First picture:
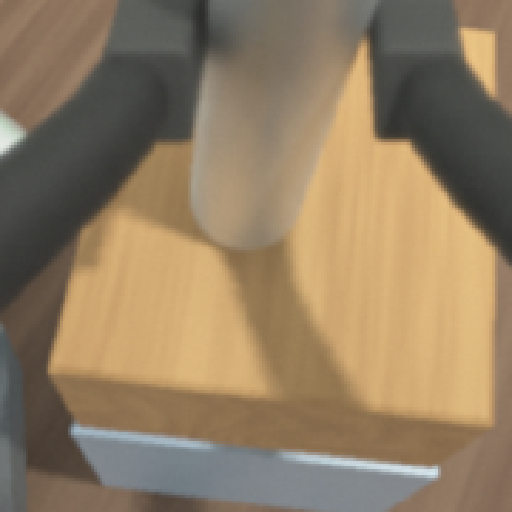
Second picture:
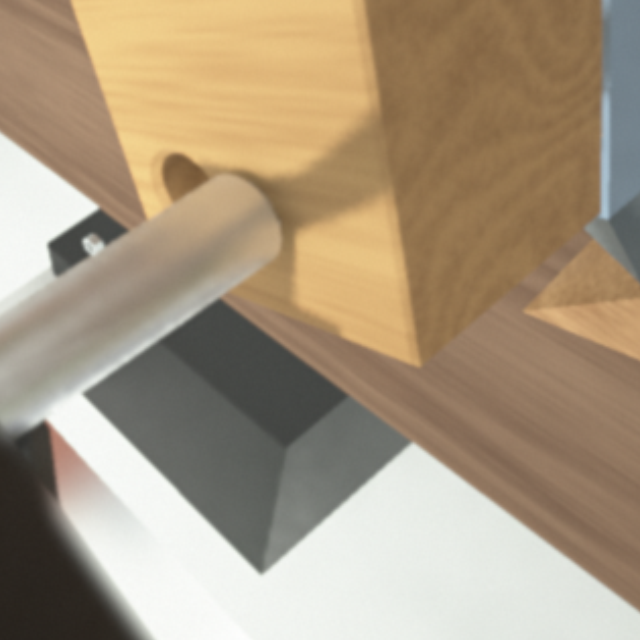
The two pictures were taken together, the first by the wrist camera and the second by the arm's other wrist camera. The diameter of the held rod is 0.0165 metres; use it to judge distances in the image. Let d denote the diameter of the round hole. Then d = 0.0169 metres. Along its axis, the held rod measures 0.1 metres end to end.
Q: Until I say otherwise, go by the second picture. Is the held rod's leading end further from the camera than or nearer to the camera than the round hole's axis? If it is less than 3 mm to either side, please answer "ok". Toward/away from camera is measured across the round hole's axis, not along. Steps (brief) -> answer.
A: The second picture: tip at (249, 214), round hole at (186, 197)
The first picture: tip at (246, 196), round hole at (256, 90)
Let g be the gap along the axis, d the offset away from the second picture's camera, and s the offset downward in the second picture
s ≈ 8.8 mm
In the second picture it looks -6.6 mm out along the axis: 0.87 g + 0.5 d - 0.02 s = -6.6
In the first picture it looks -15.5 mm out along the axis: 0.42 g + 0.78 d - 0.46 s = -15.5
Solving: g = 1.5 mm, d = -15.5 mm
Answer: nearer

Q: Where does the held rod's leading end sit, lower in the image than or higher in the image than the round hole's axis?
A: lower

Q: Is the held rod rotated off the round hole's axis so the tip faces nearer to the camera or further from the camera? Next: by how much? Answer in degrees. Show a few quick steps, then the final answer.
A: If it were straight, the held rod would be seen about 57° from end-on
It's seen about 56° from end-on
Its rear end leans 57 - 56 = 1° nearer to the camera, so its tip points further from the camera
Answer: further, 1°

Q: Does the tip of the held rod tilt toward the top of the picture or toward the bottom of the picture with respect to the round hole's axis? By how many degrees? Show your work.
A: Tip at (249, 214)
50 mm back along its center line: (2, 378)
If it were straight, that would be at (7, 388)
The difference has a component of 10.7 px toward the top of the picture
At about 6.76 px/mm, that's 10.7 / 6.76 = 1.6 mm
Its rear end leans asin(1.6 / 50) = 2° that way, so its tip points toward the bottom of the picture
Answer: down, 2°

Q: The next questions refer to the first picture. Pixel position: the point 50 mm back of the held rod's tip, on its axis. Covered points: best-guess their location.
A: (281, 43)

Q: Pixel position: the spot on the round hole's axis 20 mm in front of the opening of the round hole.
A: (262, 31)

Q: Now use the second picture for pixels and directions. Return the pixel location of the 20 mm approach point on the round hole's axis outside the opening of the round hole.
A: (104, 254)

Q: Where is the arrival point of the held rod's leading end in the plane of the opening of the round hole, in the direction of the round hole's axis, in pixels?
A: (255, 210)

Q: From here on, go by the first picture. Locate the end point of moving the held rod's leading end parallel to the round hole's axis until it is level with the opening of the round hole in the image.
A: (245, 200)

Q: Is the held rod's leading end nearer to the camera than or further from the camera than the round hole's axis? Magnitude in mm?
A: nearer, 17.7 mm

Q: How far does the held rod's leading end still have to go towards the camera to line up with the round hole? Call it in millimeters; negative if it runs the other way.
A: -17.7
